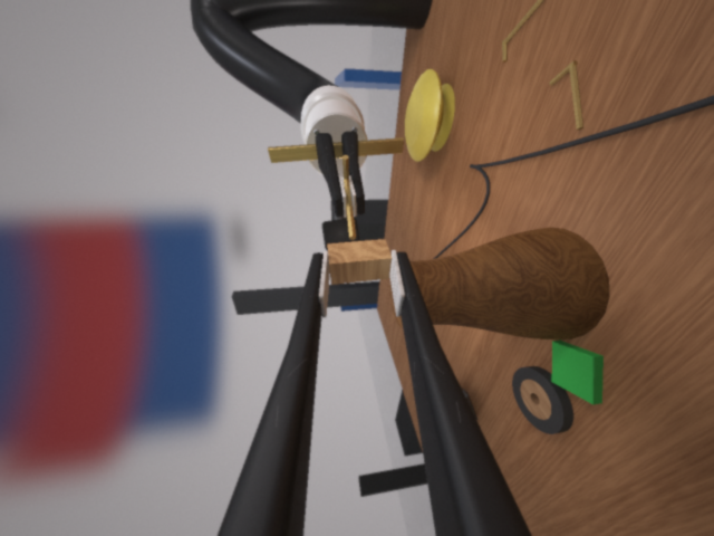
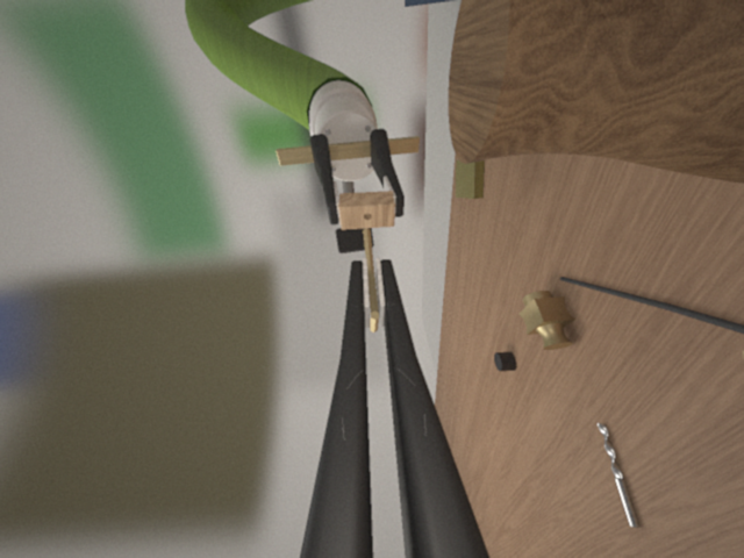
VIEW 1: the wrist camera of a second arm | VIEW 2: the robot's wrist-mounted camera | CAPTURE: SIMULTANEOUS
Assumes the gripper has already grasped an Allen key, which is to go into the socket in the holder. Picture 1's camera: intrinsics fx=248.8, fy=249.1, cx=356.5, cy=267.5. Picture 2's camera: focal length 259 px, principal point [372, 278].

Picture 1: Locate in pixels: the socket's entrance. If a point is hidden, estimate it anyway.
[356, 252]
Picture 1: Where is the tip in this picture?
[352, 238]
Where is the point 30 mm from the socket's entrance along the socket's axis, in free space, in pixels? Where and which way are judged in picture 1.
[350, 222]
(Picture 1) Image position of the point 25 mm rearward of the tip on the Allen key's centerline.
[349, 206]
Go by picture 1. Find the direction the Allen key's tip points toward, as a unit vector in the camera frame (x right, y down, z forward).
[0.10, 0.87, -0.48]
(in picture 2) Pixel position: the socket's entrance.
[367, 216]
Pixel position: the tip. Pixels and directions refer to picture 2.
[366, 230]
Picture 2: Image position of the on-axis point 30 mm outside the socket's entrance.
[369, 250]
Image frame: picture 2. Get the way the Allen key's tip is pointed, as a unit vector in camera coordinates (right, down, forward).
[-0.08, -0.88, 0.47]
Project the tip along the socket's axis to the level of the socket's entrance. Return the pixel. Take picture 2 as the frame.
[366, 218]
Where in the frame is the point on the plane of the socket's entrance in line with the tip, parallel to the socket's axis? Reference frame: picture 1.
[355, 250]
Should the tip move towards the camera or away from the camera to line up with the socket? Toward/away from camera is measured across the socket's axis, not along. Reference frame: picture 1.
away
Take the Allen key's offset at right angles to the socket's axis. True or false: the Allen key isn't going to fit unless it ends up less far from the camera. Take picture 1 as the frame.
False
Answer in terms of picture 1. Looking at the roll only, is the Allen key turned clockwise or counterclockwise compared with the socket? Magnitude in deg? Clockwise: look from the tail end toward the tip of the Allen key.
Can't tell exactly from this view: probably between 10° clockwise and 32° counterclockwise. A closer look or another angle would help.
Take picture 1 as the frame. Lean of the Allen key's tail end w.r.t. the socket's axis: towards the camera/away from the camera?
towards
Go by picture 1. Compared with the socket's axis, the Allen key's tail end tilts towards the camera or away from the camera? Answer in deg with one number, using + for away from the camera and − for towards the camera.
-16
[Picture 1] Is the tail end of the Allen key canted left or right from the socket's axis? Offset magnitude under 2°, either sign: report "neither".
right
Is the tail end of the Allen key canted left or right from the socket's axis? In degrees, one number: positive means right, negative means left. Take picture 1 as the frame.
5
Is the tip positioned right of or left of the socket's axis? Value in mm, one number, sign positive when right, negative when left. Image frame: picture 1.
-0.6
